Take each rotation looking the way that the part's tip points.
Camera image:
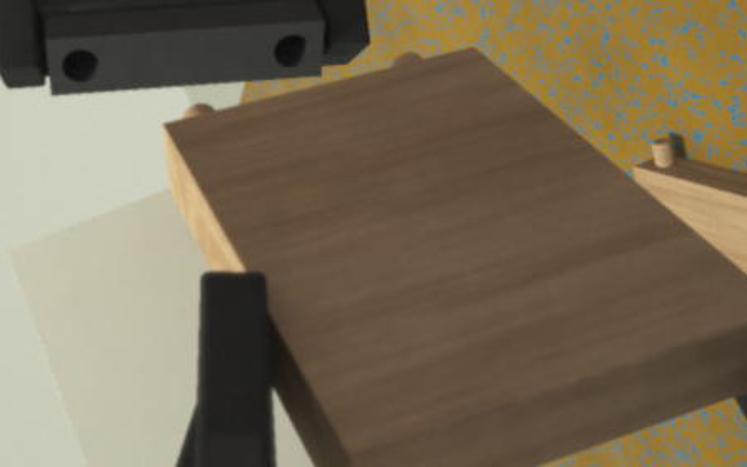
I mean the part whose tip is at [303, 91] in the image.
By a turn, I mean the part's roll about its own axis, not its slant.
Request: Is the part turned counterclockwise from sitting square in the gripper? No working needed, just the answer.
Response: Yes
